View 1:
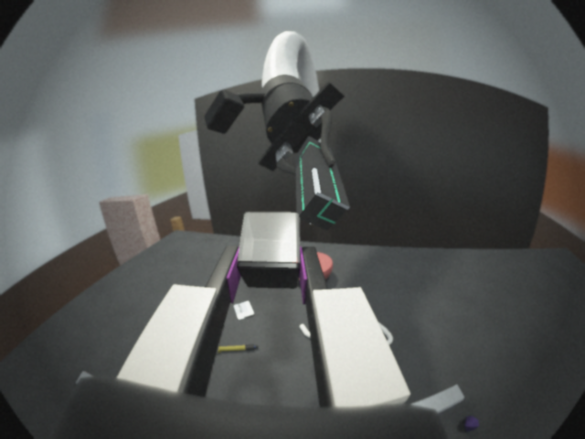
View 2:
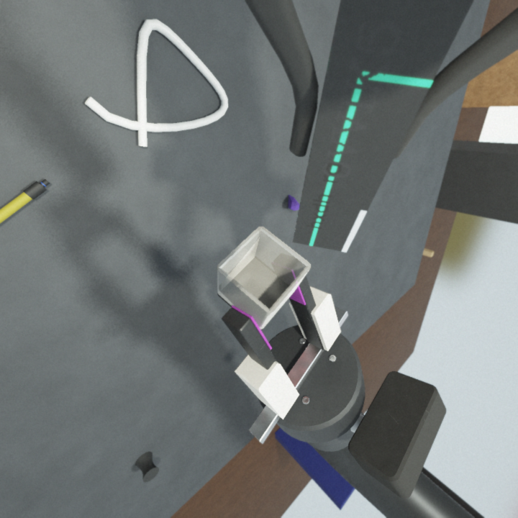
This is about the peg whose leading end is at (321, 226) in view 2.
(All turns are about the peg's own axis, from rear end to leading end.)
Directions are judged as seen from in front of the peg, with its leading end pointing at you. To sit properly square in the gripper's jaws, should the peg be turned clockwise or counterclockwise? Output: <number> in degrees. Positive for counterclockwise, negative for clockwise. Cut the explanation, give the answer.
-11
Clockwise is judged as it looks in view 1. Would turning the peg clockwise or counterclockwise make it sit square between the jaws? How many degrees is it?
clockwise, 11 degrees
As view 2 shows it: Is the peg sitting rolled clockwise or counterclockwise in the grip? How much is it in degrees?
clockwise, 11 degrees
